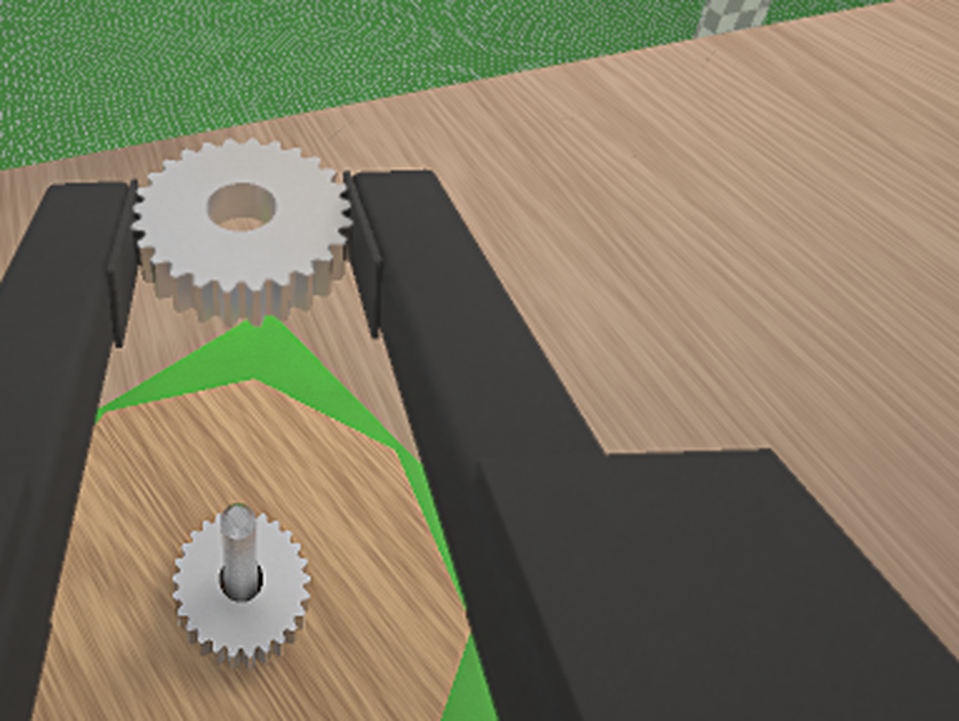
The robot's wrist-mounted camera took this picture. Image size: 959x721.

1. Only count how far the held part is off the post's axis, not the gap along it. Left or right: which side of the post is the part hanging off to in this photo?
right
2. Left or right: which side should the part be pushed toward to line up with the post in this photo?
left
